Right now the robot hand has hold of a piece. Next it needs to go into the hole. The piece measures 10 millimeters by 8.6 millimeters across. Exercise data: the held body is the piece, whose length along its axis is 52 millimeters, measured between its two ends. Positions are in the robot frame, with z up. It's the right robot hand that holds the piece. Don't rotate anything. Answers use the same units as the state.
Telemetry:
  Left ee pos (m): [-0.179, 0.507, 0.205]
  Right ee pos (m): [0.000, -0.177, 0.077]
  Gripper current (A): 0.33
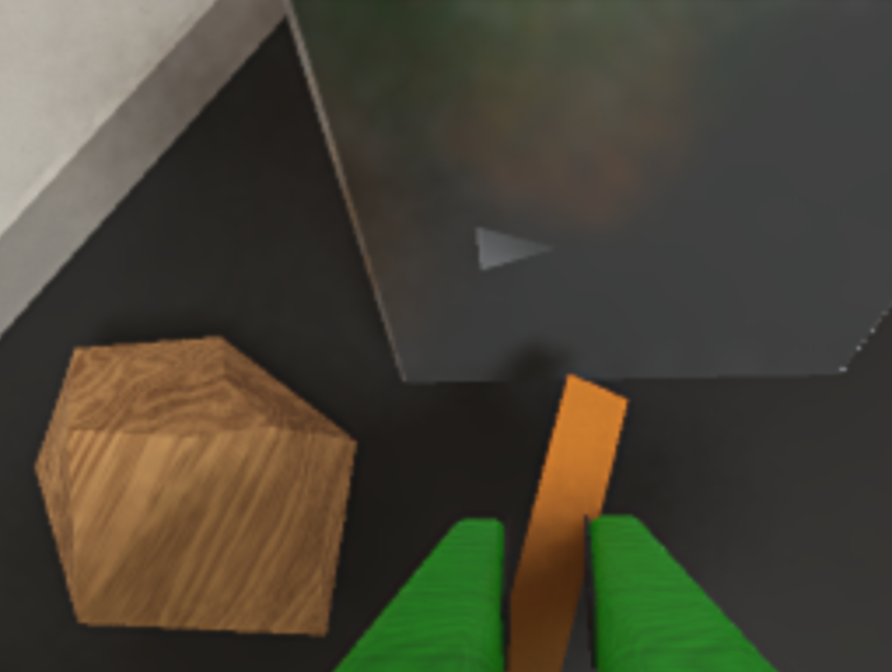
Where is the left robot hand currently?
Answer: [-0.179, 0.507, 0.205]
